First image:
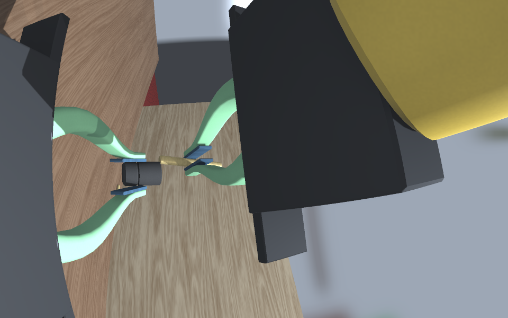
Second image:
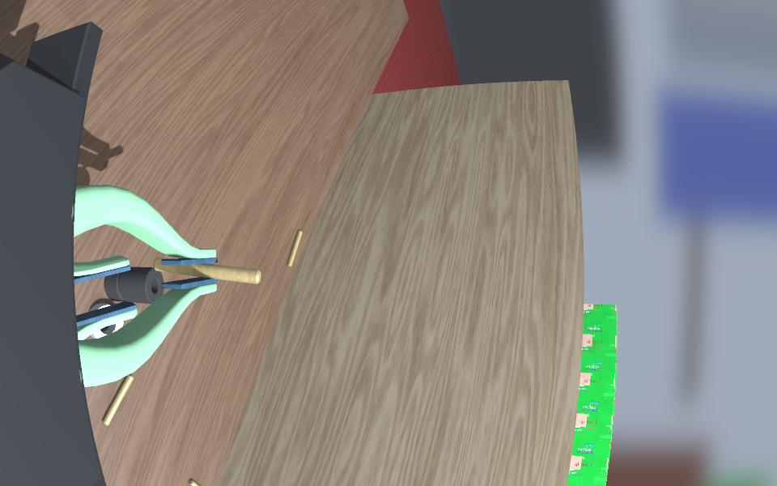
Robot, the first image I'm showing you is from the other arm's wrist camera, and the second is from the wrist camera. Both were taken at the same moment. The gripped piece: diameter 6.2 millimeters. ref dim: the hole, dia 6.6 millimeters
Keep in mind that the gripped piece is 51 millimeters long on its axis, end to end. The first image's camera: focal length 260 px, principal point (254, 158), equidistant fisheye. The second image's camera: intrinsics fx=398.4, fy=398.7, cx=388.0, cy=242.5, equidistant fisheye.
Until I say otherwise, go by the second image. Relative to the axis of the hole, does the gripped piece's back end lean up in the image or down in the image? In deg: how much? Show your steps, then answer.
Tip at (155, 263)
50 mm back along its center line: (258, 276)
If it were straight, that would be at (256, 266)
The difference has a component of 10.6 px down in the image
At about 2.37 px/mm, that's 10.6 / 2.37 = 4.5 mm
Its back end leans asin(4.5 / 50) = 5° that way, so its tip points up in the image
Answer: down, 5 degrees

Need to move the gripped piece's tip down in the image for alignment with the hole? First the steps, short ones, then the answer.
Tip at (155, 263), hole at (155, 285)
Gap along the axis ≈ 0.4 mm
Pushed straight in, it lands at (155, 263)
Its miss has a component of 22.1 px up in the image
Scale that way ≈ 2.21 px/mm
Offset = 22.1 / 2.21 = 10.0 mm
Answer: yes

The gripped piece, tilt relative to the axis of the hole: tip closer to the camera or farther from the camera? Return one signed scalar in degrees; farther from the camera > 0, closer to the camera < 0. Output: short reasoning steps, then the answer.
If it were straight, the gripped piece would be seen about 58° from end-on
It's seen about 62° from end-on
Its back end leans 62 - 58 = 4° farther from the camera, so its tip points closer to the camera
Answer: -4
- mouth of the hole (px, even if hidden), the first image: (159, 173)
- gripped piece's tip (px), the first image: (159, 159)
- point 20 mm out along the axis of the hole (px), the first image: (185, 172)
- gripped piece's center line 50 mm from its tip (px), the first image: (219, 166)
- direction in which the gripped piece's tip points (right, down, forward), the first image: [-0.80, -0.11, -0.59]
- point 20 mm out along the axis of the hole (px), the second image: (192, 287)
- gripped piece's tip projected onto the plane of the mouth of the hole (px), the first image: (158, 159)
